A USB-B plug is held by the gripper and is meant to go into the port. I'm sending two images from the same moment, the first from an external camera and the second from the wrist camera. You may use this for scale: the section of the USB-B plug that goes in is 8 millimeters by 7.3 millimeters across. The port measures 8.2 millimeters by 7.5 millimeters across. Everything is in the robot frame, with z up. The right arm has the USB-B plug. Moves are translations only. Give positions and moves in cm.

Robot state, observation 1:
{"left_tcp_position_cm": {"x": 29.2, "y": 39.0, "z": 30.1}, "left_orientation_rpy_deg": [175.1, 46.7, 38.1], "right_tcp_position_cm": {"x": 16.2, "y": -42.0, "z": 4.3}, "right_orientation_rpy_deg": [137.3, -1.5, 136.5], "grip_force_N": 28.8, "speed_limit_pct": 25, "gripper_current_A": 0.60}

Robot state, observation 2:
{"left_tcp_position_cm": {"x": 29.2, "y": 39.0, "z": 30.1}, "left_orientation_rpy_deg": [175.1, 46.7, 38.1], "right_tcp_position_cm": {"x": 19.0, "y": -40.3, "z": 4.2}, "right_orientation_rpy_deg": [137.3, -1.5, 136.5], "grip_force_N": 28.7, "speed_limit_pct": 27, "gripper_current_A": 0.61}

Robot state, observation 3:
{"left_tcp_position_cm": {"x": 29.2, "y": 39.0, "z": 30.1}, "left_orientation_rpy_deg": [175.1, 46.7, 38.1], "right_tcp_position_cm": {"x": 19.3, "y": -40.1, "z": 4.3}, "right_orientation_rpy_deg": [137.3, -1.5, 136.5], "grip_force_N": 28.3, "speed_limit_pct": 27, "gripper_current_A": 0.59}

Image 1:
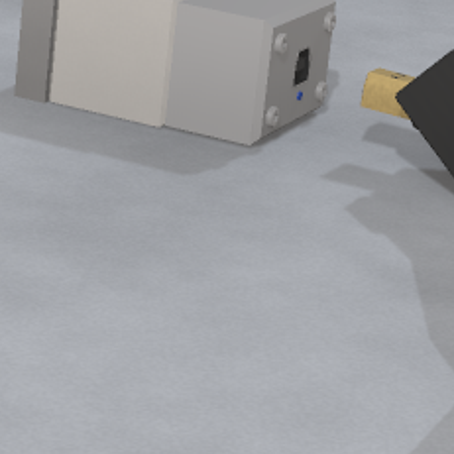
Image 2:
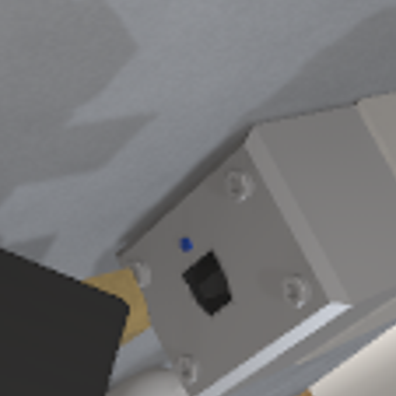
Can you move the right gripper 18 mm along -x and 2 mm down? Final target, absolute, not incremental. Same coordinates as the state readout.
{"x": 17.5, "y": -40.1, "z": 4.1}
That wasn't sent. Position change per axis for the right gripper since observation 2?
{"x": 0.3, "y": 0.2, "z": 0.1}
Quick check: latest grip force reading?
28.3 N
